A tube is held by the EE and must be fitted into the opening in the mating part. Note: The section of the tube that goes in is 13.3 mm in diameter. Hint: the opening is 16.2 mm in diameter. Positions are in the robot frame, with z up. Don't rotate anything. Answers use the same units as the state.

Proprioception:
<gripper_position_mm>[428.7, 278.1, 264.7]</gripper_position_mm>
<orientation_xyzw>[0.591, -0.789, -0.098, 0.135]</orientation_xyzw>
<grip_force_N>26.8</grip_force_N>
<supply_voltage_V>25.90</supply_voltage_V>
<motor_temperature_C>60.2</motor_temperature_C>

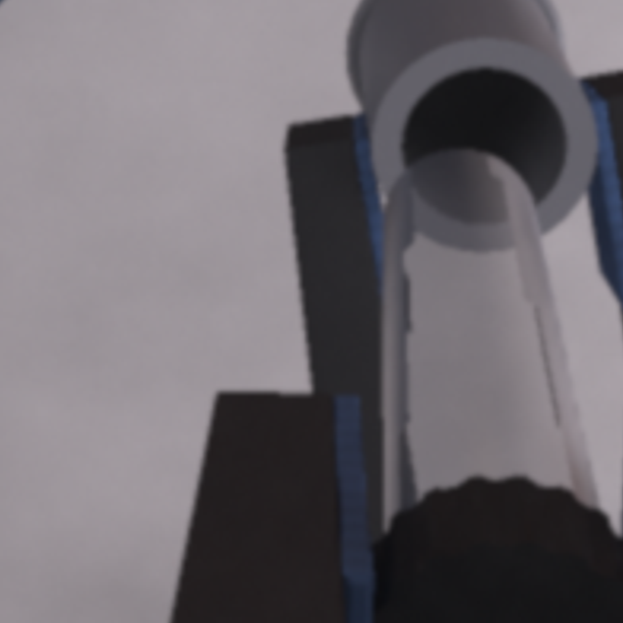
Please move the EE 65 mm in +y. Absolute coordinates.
[428.7, 343.1, 264.7]
